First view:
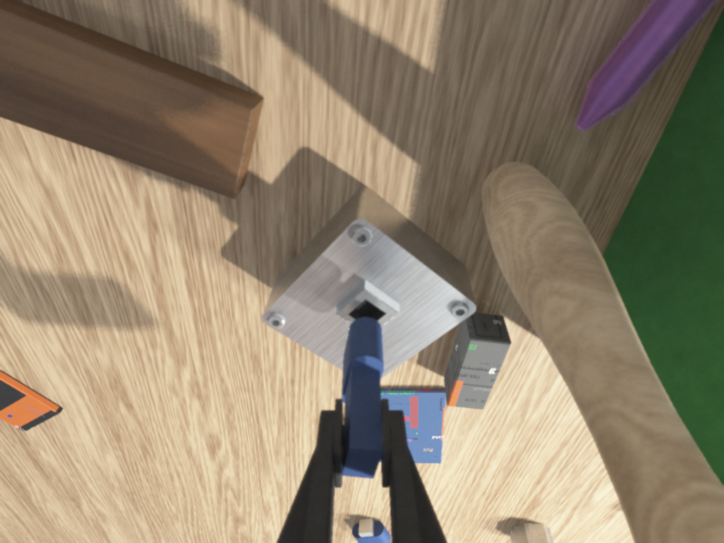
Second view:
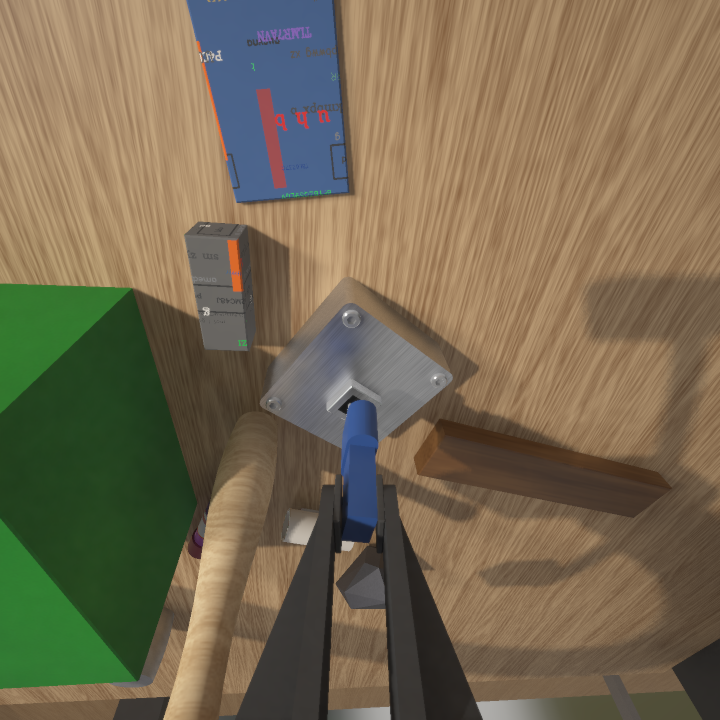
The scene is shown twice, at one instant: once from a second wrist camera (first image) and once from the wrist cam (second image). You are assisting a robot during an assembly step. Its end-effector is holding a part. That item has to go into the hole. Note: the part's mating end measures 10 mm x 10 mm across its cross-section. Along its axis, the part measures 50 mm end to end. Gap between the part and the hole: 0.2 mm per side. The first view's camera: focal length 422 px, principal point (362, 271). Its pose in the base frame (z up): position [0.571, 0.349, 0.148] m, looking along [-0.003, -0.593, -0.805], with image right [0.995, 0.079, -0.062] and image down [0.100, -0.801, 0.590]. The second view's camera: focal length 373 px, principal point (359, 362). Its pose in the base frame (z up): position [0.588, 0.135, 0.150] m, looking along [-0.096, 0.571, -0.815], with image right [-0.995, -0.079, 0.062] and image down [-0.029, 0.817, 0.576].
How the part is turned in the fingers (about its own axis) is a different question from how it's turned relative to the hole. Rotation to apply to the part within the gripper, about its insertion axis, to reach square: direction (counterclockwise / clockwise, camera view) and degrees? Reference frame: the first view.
counterclockwise, 10°
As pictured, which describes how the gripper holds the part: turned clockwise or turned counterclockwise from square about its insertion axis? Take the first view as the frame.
It's held turned clockwise from square.
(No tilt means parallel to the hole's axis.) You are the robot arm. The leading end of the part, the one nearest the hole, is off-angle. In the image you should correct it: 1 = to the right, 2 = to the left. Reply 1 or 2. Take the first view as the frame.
1
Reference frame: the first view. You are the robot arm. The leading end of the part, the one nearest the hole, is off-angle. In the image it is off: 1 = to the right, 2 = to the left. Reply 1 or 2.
2
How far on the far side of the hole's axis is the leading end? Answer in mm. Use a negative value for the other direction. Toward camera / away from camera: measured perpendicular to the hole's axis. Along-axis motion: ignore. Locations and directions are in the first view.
3
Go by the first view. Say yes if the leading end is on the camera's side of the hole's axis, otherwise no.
no
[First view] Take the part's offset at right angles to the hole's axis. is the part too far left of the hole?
yes
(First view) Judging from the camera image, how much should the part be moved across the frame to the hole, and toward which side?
1 mm toward the right
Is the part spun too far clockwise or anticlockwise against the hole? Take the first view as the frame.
anticlockwise
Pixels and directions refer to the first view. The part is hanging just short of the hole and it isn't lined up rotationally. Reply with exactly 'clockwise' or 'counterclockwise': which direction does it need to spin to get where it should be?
clockwise
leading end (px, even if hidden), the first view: (361, 332)
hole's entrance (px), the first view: (367, 314)
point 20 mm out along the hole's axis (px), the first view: (364, 354)
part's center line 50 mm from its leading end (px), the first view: (361, 462)
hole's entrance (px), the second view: (354, 407)
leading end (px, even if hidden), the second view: (359, 413)
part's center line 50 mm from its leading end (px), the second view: (359, 528)
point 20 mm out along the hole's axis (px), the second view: (357, 442)
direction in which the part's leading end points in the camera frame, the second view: [0.00, -0.58, 0.81]
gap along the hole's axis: 7 mm
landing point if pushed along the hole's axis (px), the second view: (358, 402)
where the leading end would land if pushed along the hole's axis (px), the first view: (363, 319)
